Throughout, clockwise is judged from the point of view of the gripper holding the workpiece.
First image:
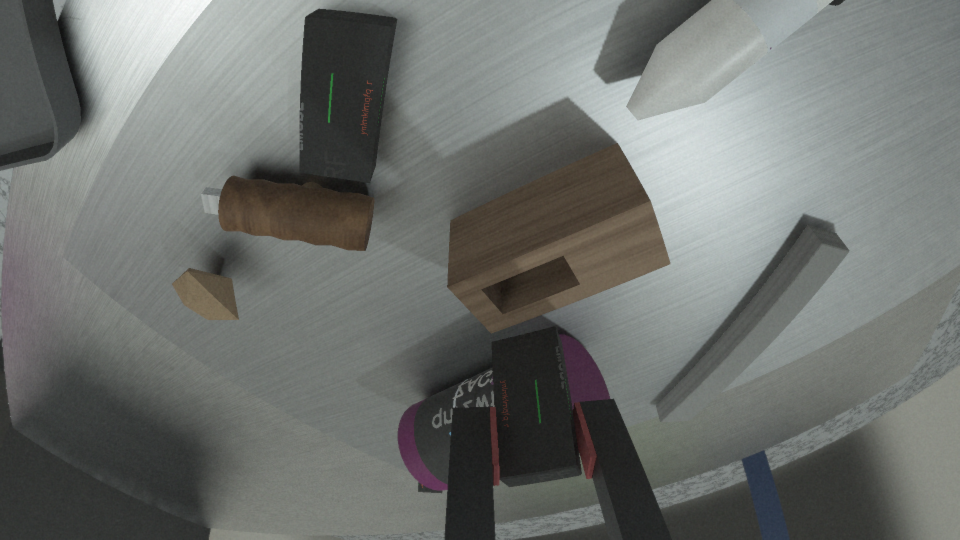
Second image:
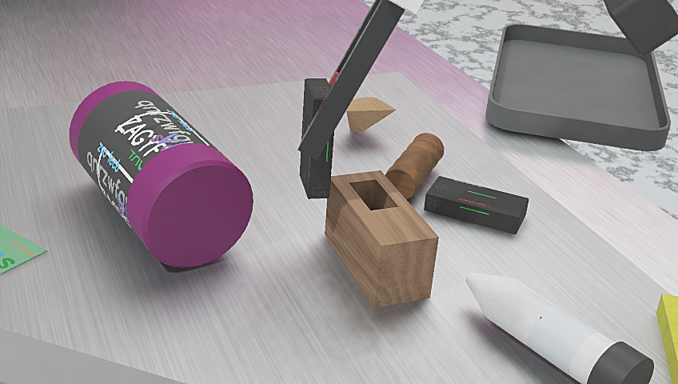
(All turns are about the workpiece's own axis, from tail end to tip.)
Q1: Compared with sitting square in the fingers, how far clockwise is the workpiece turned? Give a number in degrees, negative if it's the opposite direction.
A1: -20
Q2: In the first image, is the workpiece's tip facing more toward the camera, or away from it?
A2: away
